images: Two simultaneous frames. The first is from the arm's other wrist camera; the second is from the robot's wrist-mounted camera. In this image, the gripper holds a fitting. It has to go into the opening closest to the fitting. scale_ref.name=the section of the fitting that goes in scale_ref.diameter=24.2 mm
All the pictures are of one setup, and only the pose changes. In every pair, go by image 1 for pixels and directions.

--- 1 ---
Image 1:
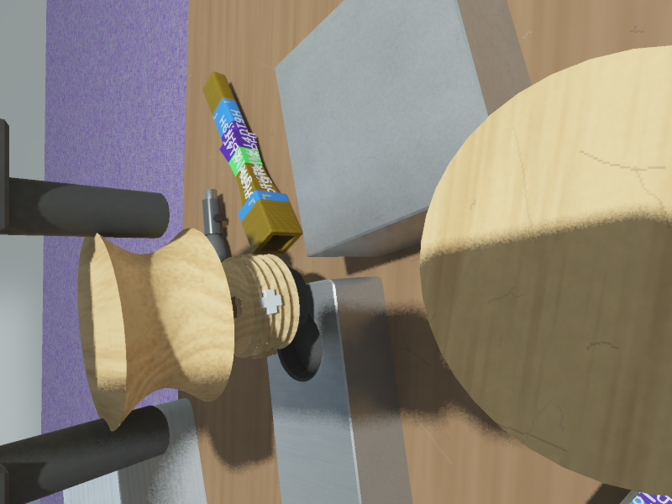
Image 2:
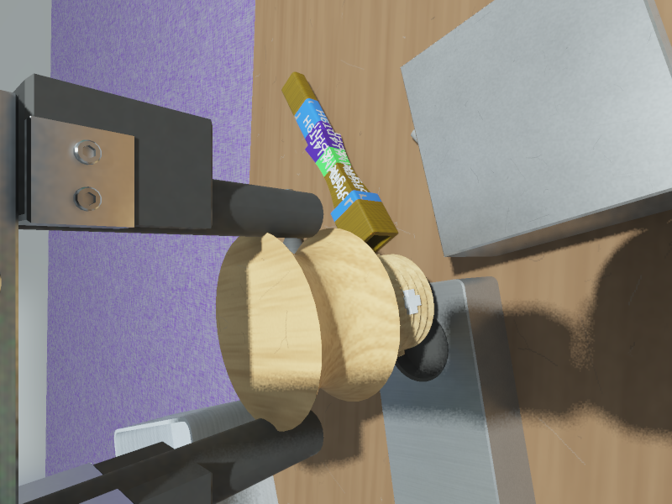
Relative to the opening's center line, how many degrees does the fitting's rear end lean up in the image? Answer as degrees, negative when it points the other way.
-3

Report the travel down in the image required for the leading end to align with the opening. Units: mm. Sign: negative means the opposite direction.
17

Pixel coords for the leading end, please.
(291, 298)

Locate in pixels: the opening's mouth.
(297, 344)

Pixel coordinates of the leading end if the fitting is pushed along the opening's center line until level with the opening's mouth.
(295, 297)

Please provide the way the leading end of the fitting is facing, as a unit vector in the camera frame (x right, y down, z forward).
[0.76, -0.06, 0.65]

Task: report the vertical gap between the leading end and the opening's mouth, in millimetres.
2 mm

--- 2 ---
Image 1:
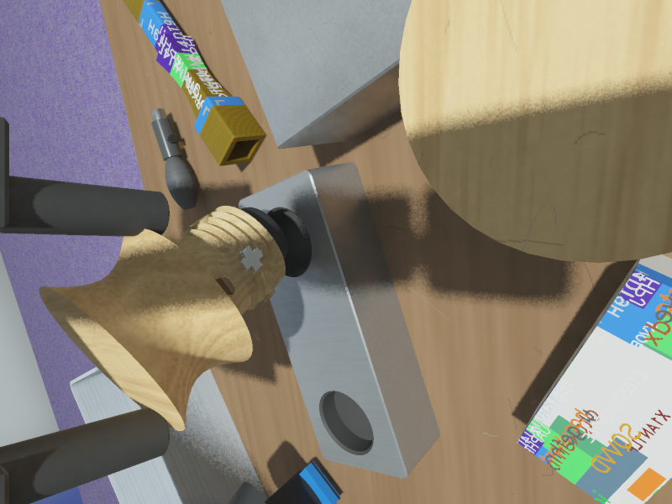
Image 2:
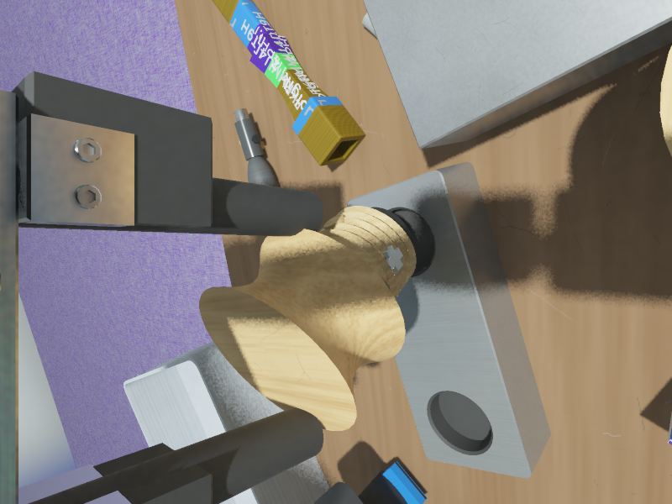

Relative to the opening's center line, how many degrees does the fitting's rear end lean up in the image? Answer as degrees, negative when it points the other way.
-20

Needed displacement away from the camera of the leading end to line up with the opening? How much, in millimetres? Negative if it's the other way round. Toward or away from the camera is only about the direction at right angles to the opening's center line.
-2

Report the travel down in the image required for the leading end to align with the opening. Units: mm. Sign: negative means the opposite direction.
6

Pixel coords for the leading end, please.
(262, 233)

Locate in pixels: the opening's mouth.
(285, 242)

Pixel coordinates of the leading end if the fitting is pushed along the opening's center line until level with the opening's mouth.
(277, 229)

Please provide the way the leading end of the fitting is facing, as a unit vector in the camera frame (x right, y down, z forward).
[0.55, -0.58, 0.60]

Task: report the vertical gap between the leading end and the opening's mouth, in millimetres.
7 mm

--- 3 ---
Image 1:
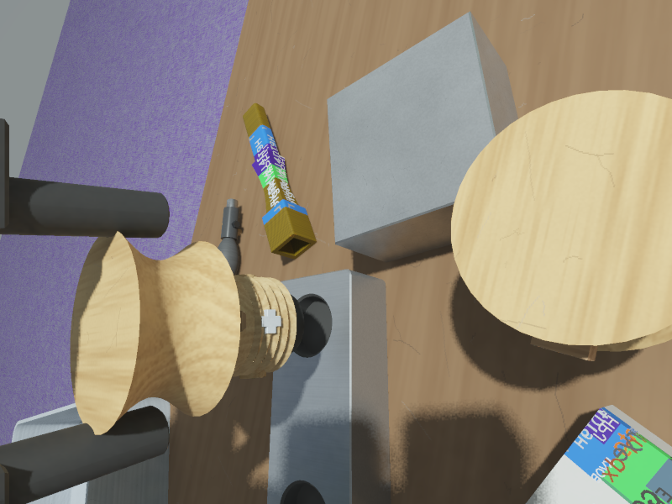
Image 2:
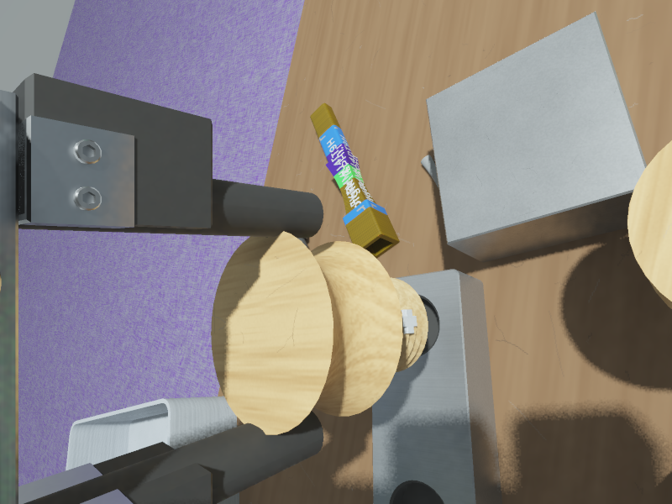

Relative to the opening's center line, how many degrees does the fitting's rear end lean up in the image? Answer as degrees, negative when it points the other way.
-7

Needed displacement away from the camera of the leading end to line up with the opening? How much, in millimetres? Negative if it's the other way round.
9

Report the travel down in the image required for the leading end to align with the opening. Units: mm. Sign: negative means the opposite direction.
-1

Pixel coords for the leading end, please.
(284, 323)

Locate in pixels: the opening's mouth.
(308, 325)

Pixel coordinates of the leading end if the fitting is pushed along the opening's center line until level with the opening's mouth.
(323, 328)

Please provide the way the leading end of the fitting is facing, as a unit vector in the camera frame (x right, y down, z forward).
[0.70, 0.10, 0.71]

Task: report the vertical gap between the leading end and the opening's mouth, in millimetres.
22 mm

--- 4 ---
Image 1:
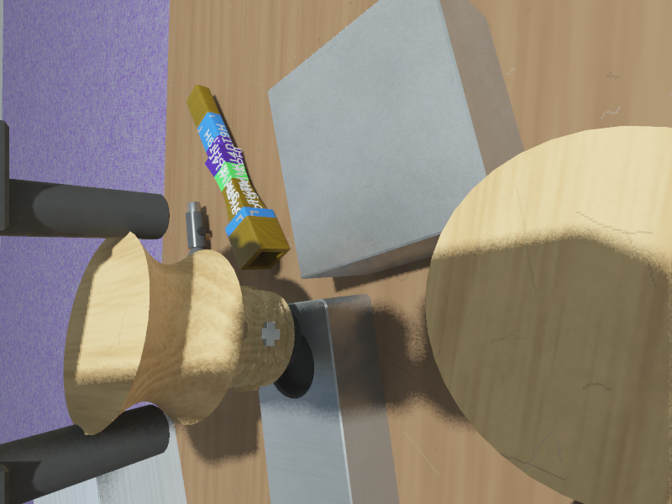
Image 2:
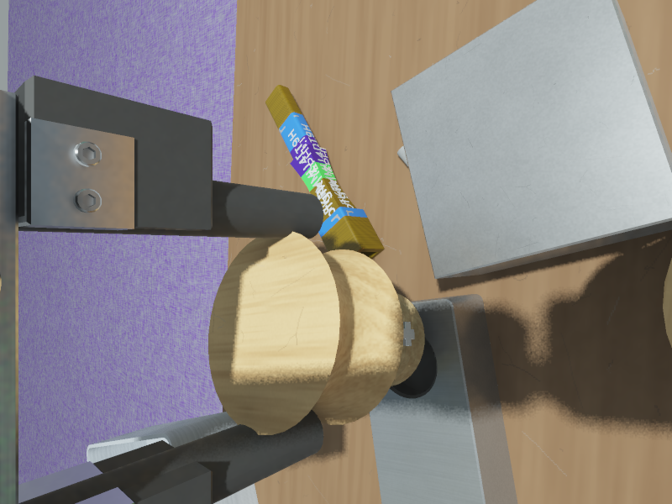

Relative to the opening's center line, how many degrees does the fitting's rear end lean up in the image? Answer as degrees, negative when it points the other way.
11

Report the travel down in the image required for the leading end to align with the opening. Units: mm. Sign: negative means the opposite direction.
9

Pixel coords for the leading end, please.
(280, 339)

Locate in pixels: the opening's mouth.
(288, 361)

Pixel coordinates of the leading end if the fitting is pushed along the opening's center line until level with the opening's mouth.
(284, 338)

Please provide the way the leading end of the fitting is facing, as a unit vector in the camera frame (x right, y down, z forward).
[0.66, 0.20, 0.72]

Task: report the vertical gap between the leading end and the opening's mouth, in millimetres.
2 mm

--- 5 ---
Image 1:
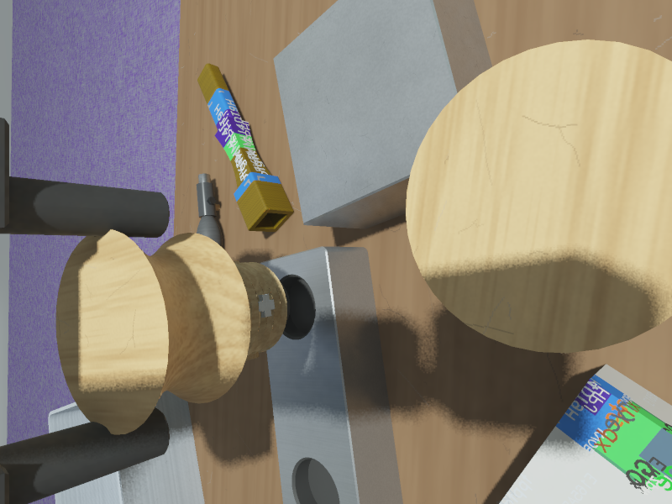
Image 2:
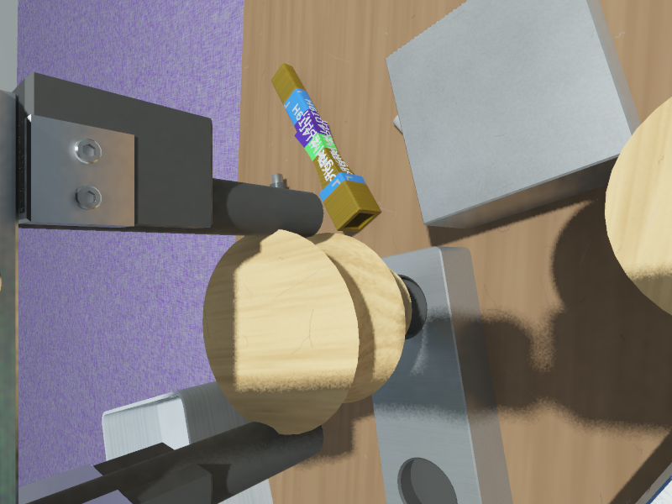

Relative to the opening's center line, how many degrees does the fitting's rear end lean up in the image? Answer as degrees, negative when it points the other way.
-2

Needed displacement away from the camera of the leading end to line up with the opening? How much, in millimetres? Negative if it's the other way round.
1

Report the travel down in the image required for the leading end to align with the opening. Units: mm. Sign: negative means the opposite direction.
2

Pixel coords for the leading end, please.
(267, 304)

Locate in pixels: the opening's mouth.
(292, 307)

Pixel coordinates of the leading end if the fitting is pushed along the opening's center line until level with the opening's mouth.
(293, 301)

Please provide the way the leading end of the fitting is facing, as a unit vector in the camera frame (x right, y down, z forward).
[0.54, 0.00, 0.84]

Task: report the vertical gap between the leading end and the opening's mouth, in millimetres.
14 mm

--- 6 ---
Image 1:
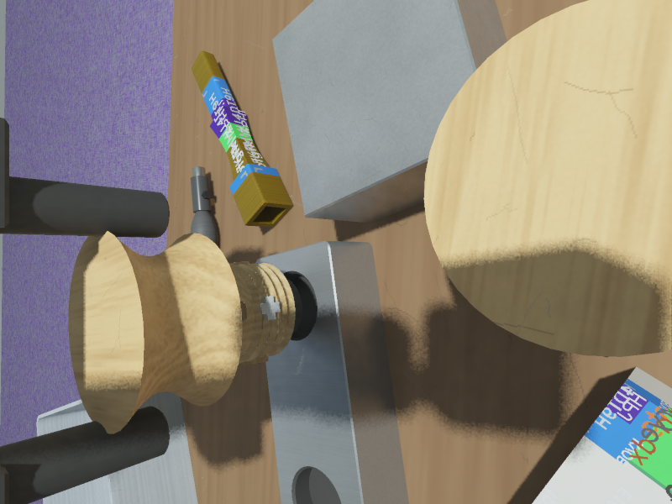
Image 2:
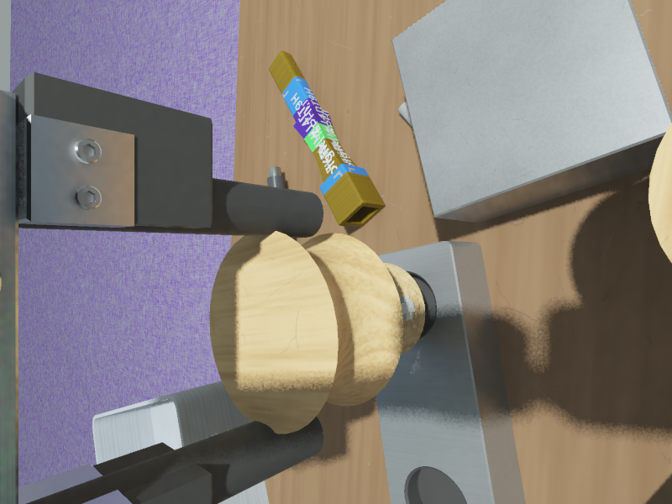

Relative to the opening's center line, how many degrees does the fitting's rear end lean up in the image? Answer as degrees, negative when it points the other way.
0

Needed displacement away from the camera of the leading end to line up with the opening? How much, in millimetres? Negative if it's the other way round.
0

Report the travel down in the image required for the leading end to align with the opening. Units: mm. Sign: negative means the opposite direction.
0

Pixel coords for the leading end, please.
(281, 307)

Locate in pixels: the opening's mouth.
(292, 305)

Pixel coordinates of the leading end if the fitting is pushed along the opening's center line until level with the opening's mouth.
(292, 305)

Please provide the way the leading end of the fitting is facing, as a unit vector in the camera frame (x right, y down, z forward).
[0.67, 0.00, 0.74]

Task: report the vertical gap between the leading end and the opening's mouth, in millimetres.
6 mm
